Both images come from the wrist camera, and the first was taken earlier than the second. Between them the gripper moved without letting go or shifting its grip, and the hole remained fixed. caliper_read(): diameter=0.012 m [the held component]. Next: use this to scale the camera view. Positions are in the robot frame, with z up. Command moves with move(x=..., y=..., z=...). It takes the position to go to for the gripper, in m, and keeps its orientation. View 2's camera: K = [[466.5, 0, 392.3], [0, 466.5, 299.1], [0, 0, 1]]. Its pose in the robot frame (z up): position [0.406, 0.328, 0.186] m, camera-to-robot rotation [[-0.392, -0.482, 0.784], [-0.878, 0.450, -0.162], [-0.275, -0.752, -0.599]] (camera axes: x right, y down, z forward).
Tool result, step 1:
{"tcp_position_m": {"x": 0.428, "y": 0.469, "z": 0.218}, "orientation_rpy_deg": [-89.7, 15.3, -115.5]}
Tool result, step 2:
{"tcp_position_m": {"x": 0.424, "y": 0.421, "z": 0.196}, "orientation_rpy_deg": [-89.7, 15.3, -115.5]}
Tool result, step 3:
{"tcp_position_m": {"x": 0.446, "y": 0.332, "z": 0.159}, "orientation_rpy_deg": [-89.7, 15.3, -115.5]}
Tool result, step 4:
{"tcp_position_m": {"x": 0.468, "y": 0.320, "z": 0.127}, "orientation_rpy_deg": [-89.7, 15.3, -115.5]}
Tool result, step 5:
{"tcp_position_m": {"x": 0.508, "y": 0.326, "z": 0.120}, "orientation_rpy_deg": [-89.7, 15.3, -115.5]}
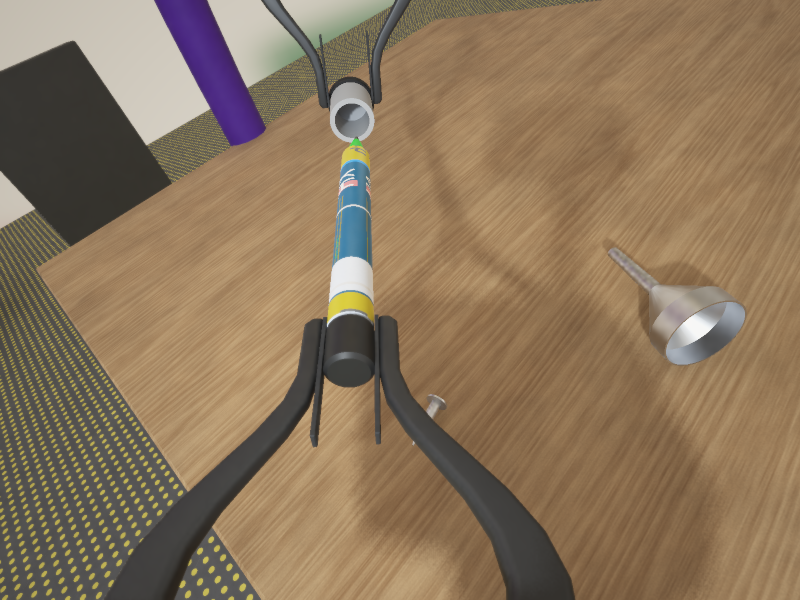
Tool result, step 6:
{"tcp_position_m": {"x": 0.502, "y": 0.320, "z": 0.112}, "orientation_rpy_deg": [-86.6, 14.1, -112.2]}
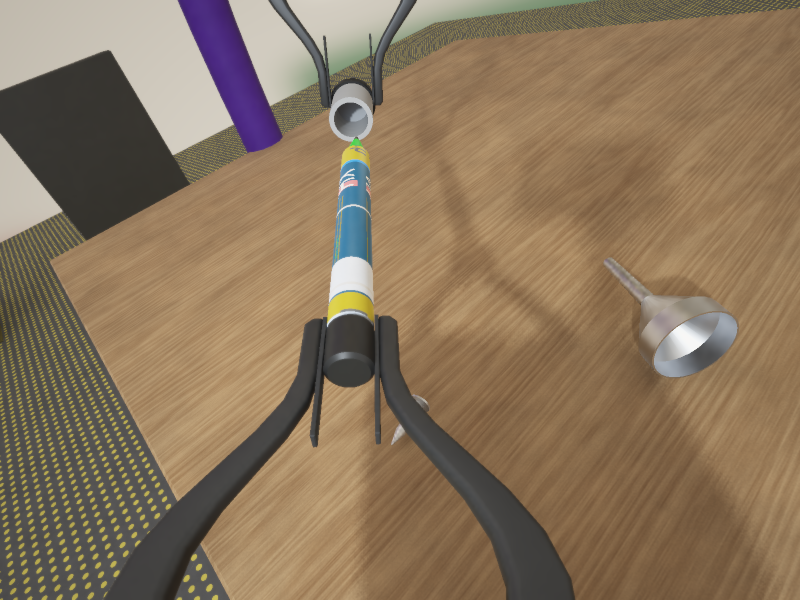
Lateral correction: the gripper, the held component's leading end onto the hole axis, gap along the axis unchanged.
move(x=0.504, y=0.324, z=0.112)
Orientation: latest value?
[-86.6, 14.1, -112.2]
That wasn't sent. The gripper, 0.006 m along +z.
move(x=0.502, y=0.320, z=0.118)
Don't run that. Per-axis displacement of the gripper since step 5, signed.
{"x": -0.006, "y": -0.006, "z": -0.008}
